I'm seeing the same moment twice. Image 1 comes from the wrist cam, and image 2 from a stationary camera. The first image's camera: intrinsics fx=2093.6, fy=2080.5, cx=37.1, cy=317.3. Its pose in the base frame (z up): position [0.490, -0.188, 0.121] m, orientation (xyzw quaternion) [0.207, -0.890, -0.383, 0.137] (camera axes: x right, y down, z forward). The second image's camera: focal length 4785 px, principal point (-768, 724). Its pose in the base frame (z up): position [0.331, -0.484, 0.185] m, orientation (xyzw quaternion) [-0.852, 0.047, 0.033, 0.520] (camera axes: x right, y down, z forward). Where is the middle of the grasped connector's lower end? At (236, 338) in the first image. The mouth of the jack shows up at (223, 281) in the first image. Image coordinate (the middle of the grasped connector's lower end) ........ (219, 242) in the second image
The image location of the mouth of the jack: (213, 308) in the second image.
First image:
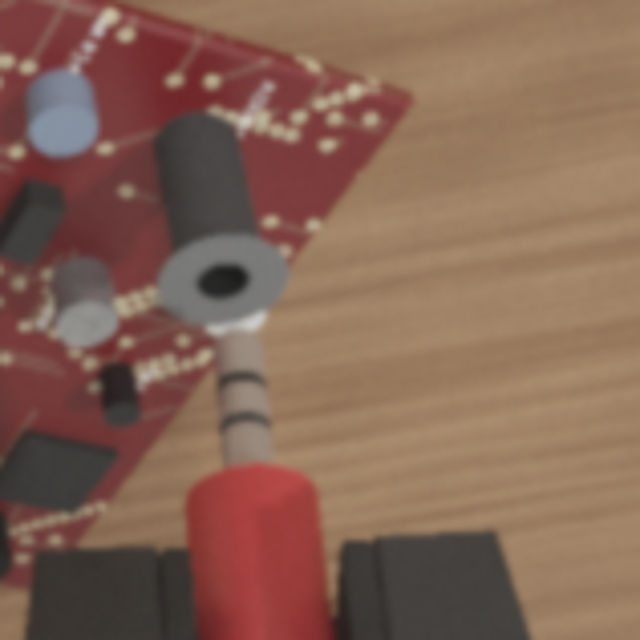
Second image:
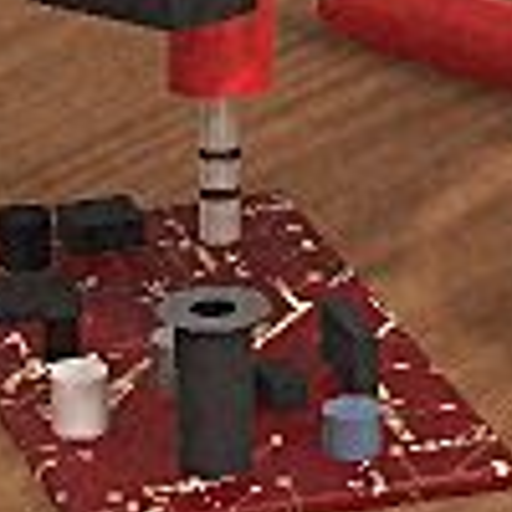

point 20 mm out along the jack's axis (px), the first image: (266, 495)
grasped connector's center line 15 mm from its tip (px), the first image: (252, 514)
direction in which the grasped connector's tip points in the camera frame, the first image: [-0.01, -0.78, 0.62]
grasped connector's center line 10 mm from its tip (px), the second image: (219, 130)
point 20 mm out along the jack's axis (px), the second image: (210, 92)
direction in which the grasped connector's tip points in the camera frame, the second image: [0.08, 0.92, 0.37]
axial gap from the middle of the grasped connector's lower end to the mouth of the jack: 6.5 mm
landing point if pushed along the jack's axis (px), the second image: (220, 311)
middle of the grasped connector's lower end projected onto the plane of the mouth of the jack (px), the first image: (223, 272)
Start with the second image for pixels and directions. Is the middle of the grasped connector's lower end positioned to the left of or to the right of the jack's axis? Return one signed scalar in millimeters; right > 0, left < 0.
+0.6
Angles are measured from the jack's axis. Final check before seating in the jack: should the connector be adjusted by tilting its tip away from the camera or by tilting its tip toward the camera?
It should be adjusted by tilting its tip 5° away from the camera.
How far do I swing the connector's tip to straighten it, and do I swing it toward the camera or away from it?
5°, away from the camera
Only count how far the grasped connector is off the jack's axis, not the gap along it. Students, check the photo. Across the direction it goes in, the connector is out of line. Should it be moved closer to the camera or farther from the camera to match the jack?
Farther
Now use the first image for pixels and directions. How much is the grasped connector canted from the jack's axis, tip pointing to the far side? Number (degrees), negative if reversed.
-3
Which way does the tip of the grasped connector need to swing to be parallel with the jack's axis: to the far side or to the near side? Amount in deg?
3° to the far side
